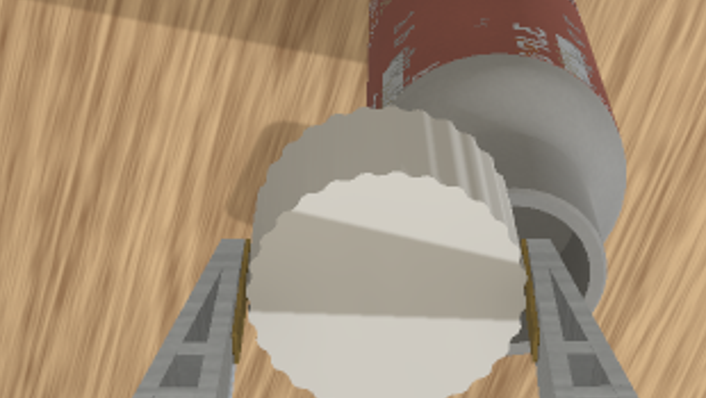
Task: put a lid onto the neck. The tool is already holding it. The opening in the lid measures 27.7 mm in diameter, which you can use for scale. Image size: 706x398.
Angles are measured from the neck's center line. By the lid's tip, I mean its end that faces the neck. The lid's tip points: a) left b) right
a
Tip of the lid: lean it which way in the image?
Right
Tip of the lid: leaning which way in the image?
Left
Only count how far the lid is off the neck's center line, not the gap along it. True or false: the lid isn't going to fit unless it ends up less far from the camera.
False
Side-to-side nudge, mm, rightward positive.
16.1 mm
